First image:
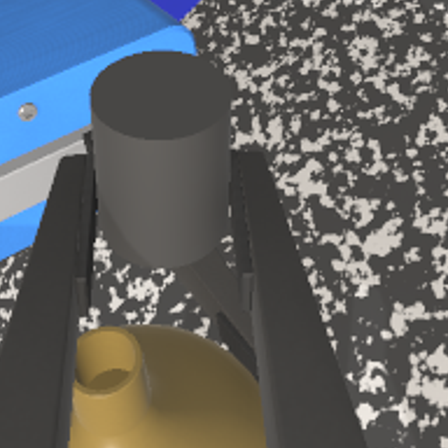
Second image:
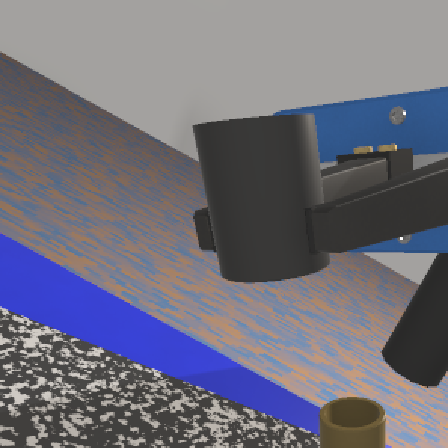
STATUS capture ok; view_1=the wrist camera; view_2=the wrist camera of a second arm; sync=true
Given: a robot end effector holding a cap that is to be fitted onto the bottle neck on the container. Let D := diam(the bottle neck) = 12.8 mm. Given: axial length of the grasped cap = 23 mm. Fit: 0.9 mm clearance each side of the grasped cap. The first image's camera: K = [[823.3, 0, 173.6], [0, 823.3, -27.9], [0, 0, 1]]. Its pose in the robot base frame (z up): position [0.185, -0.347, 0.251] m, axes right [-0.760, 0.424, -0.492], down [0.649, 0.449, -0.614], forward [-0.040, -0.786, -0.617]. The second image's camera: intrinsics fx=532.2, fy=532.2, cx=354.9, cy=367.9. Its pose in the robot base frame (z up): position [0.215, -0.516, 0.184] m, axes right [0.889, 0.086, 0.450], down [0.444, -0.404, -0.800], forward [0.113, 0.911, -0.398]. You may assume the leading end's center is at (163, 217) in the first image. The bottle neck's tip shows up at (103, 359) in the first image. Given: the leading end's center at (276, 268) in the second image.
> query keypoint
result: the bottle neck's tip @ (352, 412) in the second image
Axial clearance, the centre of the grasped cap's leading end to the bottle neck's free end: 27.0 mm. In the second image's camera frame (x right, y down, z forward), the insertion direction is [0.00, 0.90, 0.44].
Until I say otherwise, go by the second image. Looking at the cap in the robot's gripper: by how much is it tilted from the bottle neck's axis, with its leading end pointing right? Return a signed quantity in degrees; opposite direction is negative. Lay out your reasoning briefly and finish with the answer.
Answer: Leading end at (276, 268)
20 mm back along its center line: (257, 144)
If it were straight, that would be at (267, 143)
The difference has a component of 10.4 px left
At about 6.4 px/mm, that's 10.4 / 6.4 = 1.6 mm
Its tail end leans asin(1.6 / 20) = 5° that way, so its leading end points right
Final answer: 5
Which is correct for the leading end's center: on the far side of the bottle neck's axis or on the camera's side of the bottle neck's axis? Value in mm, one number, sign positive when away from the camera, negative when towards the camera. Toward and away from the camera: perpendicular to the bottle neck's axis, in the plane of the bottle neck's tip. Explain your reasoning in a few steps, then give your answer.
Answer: The second image: leading end at (276, 268), bottle neck at (352, 412)
The first image: leading end at (163, 217), bottle neck at (103, 359)
Let g be the gap along the axis, d the offset away from the second image's camera, and s the offset to the right in the second image
s ≈ -12.6 mm
In the second image it looks 25.0 mm out along the axis: 0.86 g + 0.51 d + 0.04 s = 25.0
In the first image it looks 15.6 mm out along the axis: 0.59 g - 0.77 d - 0.25 s = 15.6
Solving: g = 27.0 mm, d = 4.5 mm
Final answer: 4.5
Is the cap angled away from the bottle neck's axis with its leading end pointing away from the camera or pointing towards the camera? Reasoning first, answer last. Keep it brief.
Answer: If it were straight, the cap would be seen about 75° from end-on
It's seen about 78° from end-on
Its tail end leans 78 - 75 = 3° away from the camera, so its leading end points towards the camera
Final answer: towards
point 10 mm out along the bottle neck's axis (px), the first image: (93, 319)
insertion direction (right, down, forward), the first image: [0.11, 0.86, 0.50]
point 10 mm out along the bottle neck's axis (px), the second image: (351, 365)
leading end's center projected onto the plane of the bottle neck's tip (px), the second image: (286, 403)
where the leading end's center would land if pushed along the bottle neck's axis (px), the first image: (183, 334)
